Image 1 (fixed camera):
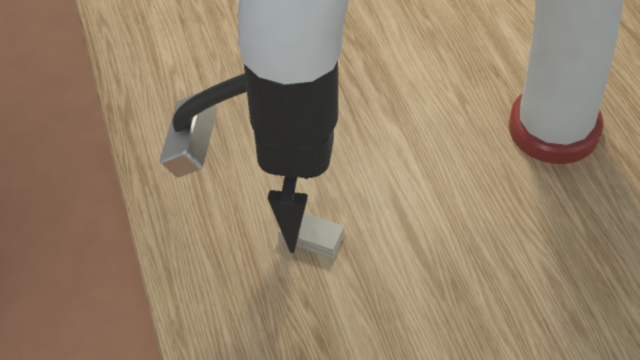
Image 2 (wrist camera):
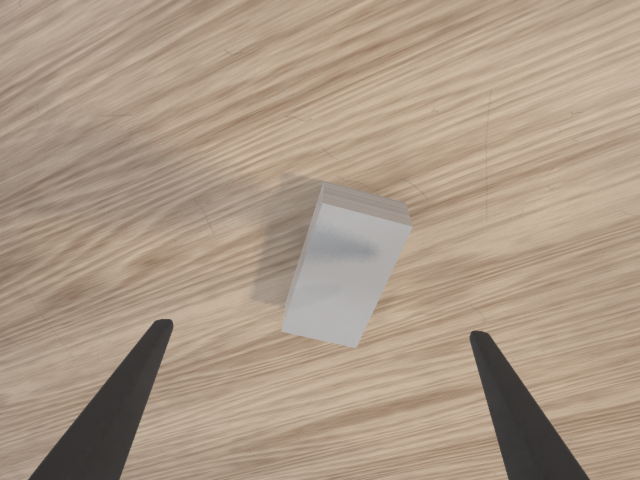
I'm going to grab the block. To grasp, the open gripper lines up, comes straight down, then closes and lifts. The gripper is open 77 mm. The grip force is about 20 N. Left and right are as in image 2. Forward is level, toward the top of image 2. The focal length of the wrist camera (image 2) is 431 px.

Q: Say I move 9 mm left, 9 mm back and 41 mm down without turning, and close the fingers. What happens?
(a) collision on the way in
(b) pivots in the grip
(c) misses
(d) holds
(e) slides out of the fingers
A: d

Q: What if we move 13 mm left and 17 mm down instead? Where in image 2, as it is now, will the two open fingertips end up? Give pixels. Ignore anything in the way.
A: (147, 282) and (410, 292)
